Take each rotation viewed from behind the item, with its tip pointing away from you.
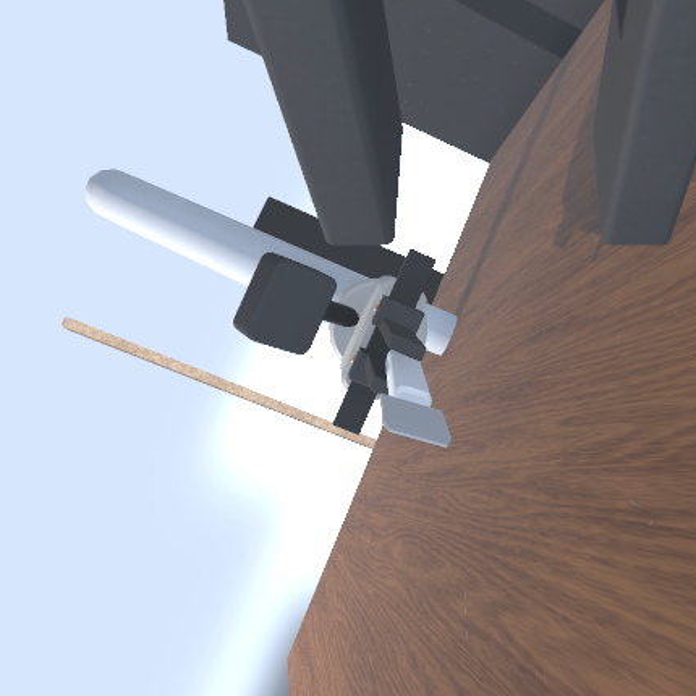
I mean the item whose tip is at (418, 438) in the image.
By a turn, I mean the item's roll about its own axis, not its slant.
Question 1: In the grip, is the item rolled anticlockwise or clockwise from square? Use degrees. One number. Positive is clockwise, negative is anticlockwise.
+5.8

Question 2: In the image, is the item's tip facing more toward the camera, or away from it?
toward
